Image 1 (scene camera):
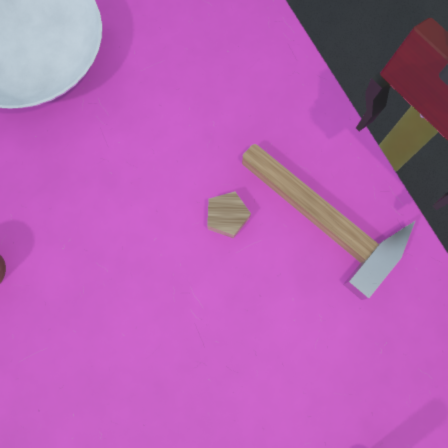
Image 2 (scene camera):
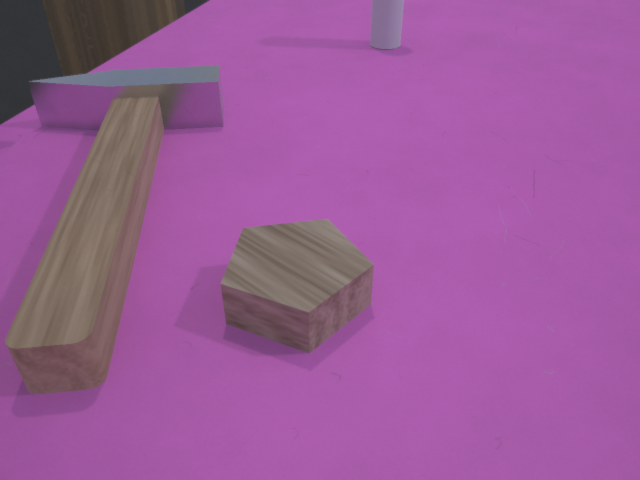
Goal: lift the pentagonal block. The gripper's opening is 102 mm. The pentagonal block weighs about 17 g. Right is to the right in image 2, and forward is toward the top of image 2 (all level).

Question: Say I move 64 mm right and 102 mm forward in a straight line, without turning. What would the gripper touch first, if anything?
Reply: Nothing
